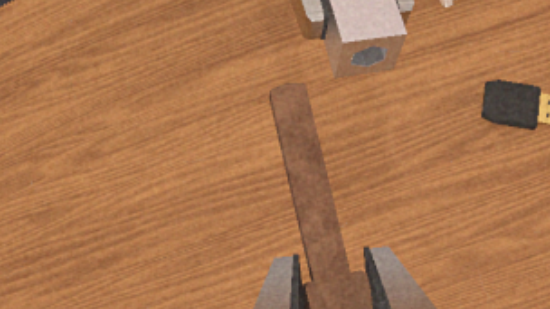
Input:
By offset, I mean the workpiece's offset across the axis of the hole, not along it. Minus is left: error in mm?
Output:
-23.3 mm

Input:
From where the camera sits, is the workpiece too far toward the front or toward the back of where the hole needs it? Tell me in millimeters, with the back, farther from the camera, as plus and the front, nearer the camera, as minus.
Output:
-16.4 mm

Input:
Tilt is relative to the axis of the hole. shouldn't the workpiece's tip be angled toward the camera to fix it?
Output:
no
